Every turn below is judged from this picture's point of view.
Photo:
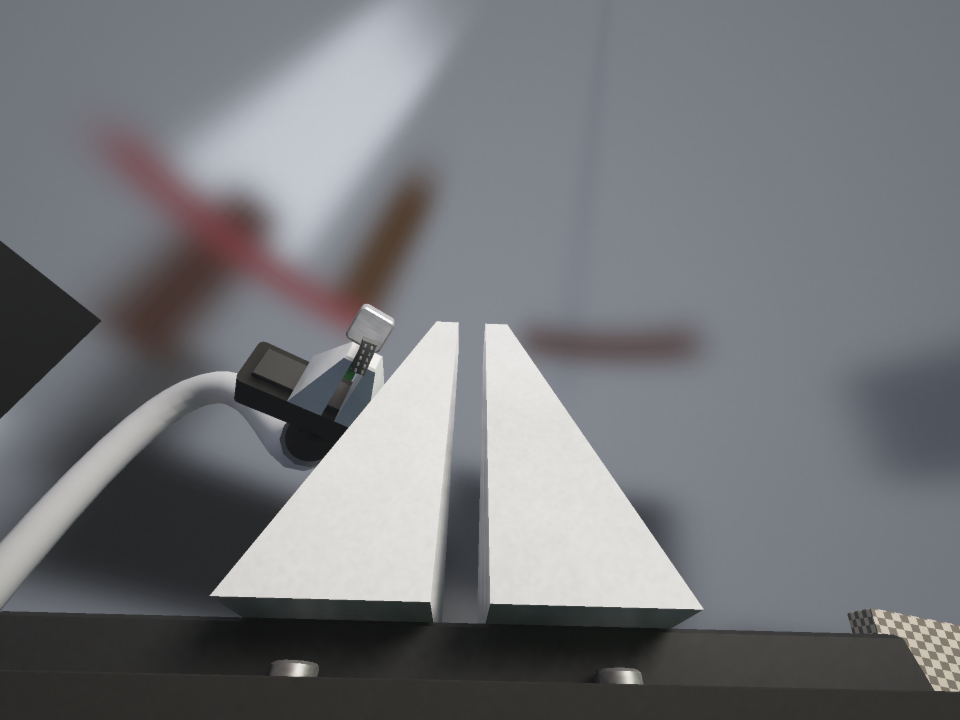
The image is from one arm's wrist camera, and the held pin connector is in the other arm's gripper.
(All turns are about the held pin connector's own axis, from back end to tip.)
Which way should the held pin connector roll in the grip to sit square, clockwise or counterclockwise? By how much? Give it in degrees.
Clockwise, 6.1°
